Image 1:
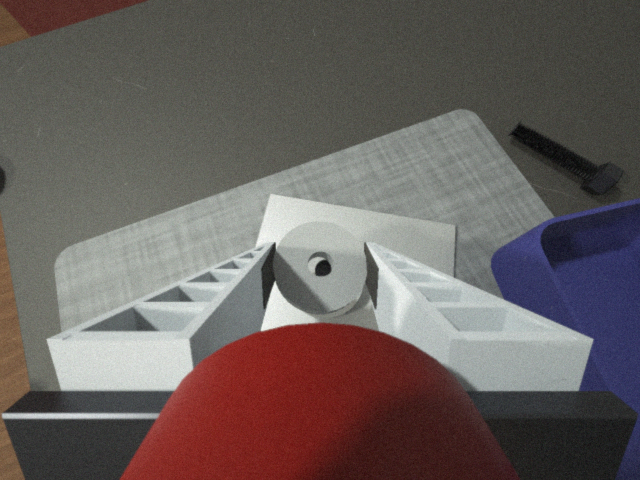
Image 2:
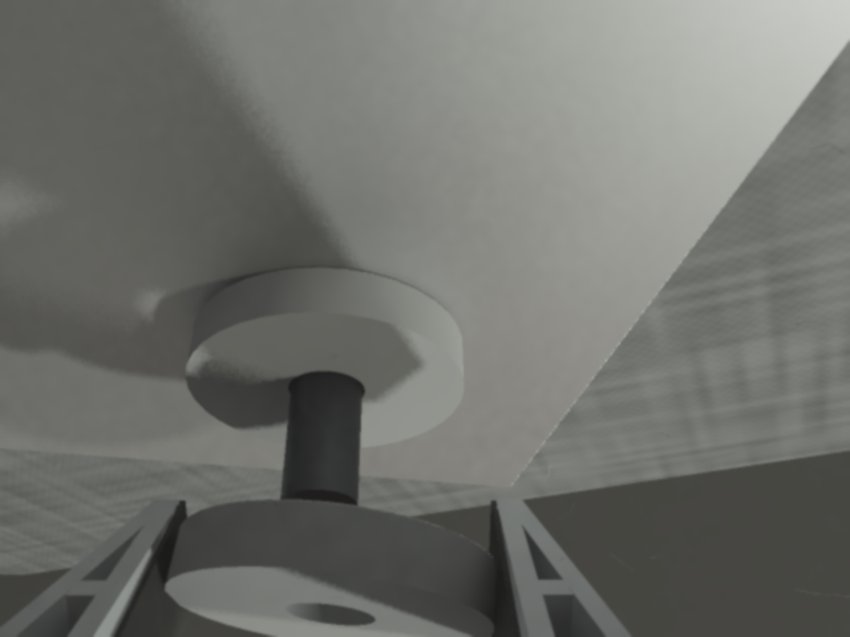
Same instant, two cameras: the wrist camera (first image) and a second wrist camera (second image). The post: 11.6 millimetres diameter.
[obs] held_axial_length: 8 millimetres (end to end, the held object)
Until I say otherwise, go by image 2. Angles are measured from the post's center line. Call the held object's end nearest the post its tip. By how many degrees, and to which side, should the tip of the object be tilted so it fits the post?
6° to the left
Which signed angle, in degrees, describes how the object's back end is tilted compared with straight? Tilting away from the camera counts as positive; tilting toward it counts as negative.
+2°
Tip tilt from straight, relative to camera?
2° toward the camera.
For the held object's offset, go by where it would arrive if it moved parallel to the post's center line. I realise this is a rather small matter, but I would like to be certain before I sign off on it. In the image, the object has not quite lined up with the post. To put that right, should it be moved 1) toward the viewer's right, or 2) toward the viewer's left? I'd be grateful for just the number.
2
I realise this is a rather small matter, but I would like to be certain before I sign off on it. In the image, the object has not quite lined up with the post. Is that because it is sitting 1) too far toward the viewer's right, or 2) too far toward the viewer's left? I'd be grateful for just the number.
1
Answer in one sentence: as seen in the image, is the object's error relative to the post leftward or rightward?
Its error is rightward.
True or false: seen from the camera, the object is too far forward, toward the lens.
True
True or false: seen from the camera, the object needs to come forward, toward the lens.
False
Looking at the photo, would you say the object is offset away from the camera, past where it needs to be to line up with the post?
No
